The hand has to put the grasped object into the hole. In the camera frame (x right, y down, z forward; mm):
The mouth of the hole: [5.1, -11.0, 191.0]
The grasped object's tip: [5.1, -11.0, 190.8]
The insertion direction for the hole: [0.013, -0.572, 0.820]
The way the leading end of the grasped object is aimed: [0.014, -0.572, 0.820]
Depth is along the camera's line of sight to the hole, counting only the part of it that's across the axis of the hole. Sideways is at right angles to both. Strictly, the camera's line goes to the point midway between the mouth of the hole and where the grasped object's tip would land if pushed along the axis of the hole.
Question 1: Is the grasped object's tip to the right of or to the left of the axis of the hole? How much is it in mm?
0.0 mm
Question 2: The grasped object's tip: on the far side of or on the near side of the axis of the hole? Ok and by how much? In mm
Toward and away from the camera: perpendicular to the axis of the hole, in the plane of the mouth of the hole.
0.2 mm to the near side
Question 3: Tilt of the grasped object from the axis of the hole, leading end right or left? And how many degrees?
0°
